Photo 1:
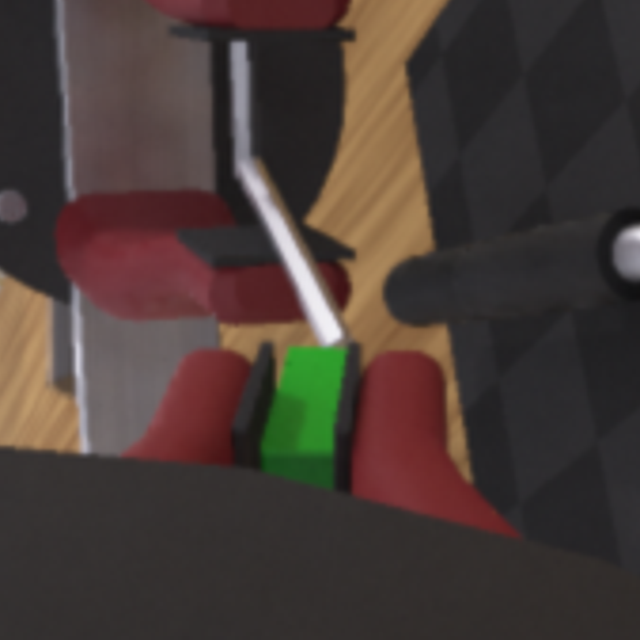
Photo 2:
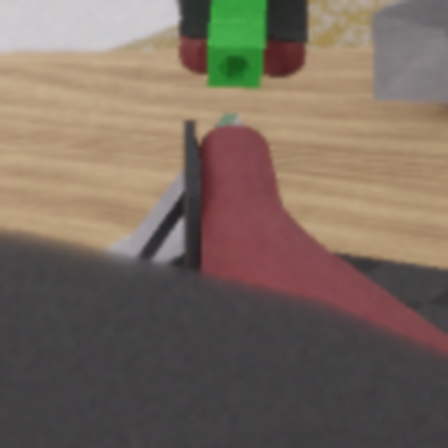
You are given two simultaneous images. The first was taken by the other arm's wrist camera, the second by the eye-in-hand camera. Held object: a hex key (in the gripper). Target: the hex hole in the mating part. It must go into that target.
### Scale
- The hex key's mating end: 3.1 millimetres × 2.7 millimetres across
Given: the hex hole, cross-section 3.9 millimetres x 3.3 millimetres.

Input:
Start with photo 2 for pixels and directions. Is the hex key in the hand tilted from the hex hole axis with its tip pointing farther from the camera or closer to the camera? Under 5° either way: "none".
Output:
farther
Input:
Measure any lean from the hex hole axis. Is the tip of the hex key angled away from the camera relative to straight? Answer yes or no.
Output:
yes
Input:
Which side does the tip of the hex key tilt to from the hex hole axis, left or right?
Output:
right
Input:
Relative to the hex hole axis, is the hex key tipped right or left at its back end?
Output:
left
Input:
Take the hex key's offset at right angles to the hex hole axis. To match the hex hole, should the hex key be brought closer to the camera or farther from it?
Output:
Closer
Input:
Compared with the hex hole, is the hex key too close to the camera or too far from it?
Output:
Too far
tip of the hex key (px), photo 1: (342, 350)
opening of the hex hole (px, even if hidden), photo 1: (322, 381)
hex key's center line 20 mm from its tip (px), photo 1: (293, 254)
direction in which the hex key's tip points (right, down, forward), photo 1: [0.27, 0.58, -0.77]
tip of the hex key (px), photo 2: (231, 124)
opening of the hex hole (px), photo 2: (234, 67)
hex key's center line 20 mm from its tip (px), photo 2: (180, 193)
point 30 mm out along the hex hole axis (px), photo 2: (222, 251)
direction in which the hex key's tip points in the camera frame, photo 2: [0.33, -0.43, 0.84]
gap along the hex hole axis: 9 mm
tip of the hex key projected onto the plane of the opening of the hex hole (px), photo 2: (234, 77)
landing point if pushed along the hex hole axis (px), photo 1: (336, 381)
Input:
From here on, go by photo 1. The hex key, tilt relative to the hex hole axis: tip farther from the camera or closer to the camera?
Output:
farther
